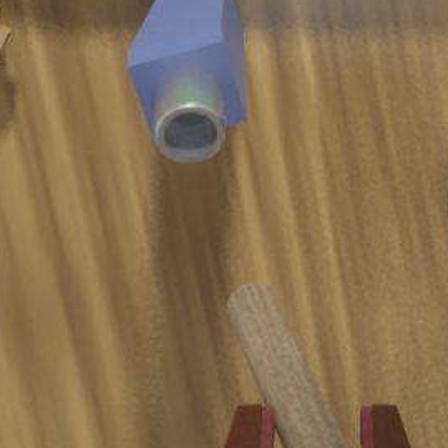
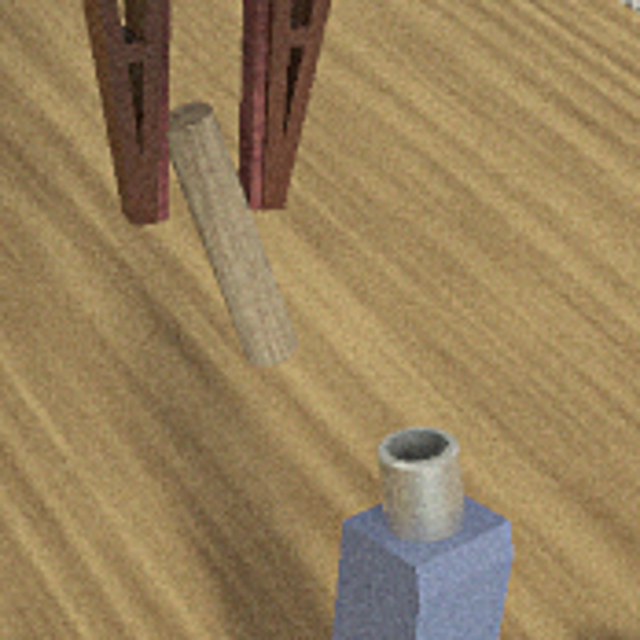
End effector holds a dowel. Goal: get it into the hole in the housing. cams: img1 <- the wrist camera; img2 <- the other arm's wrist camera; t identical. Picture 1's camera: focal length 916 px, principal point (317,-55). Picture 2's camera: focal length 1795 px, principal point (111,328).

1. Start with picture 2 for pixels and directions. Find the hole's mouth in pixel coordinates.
(417,445)
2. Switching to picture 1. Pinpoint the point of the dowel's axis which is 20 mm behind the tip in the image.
(287,385)
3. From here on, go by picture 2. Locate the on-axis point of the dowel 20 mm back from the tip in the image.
(232,245)
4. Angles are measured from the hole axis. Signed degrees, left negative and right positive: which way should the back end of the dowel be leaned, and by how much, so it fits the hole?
+10°
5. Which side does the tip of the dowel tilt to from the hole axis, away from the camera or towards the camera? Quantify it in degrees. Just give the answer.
8 degrees away
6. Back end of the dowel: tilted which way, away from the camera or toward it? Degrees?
Toward the camera, 8°
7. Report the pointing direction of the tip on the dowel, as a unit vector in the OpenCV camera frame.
[0.34, 0.79, 0.51]
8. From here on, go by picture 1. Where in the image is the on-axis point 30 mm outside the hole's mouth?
(197,264)
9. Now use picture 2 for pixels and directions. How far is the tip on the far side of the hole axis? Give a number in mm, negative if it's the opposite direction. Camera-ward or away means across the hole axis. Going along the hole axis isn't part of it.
27.4
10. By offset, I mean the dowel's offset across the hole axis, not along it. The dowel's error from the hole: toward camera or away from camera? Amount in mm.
Away from camera, 27.4 mm.
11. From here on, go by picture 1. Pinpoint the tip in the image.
(248,301)
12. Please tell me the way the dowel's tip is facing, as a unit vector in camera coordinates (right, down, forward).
[-0.36, -0.30, 0.88]
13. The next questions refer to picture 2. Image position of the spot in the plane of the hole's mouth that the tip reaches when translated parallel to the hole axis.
(276,372)
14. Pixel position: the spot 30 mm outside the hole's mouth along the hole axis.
(395,249)
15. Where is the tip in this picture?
(272,351)
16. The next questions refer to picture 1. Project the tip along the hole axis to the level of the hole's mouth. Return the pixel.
(247,286)
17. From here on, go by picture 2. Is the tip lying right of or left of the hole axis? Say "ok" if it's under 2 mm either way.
left
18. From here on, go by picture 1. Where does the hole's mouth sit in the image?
(190,135)
